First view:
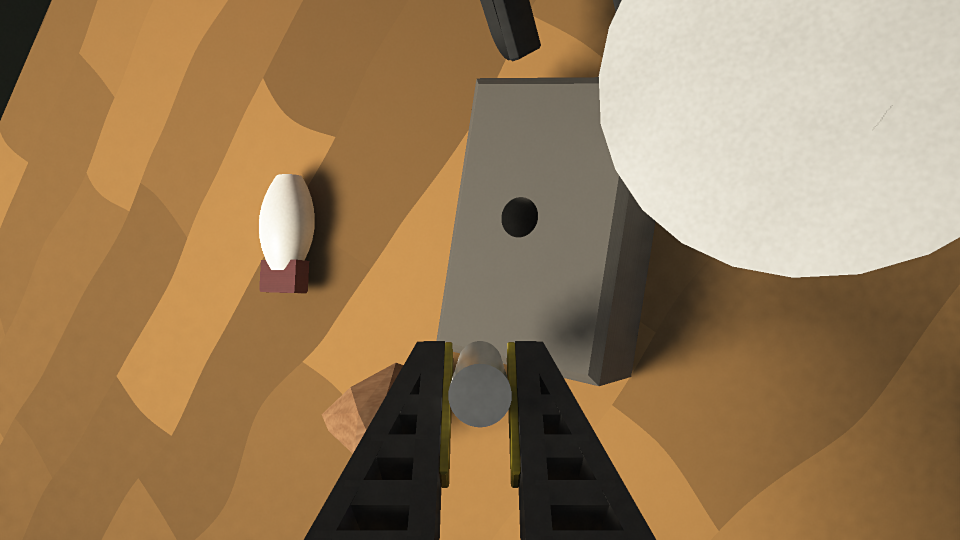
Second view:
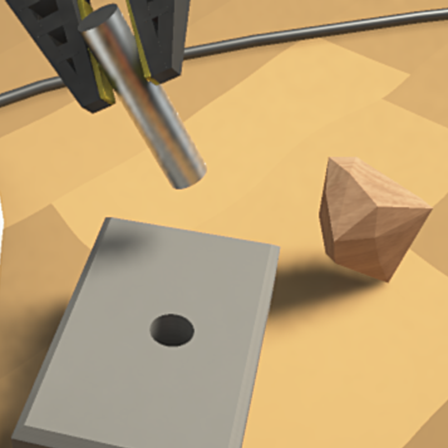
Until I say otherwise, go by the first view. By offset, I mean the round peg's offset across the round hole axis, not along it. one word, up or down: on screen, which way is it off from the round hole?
down

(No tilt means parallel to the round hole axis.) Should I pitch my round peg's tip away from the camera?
No.
